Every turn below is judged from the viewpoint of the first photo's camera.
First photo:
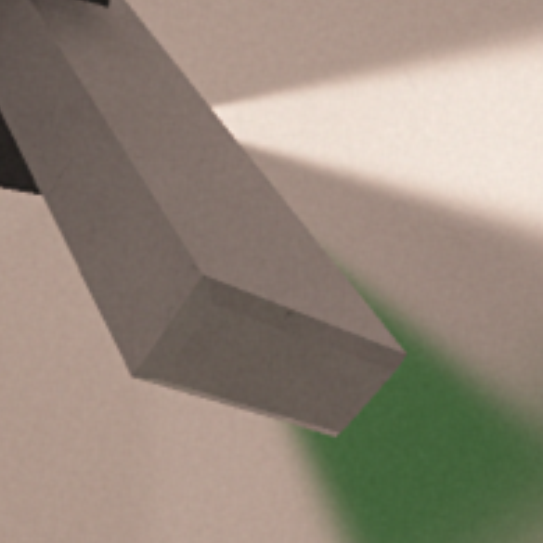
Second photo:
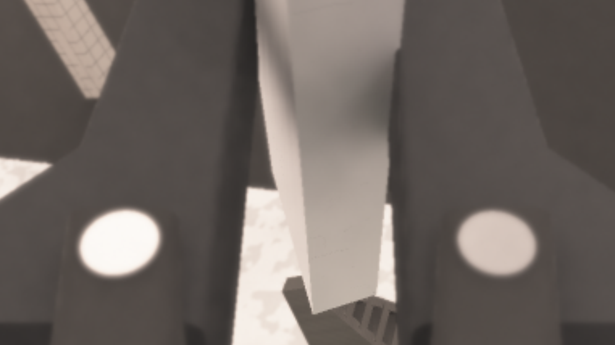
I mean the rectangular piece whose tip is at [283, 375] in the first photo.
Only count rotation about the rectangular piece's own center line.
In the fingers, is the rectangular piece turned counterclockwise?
No

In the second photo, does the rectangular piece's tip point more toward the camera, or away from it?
Away

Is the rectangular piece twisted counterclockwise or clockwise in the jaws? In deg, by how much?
Clockwise, 17.2°
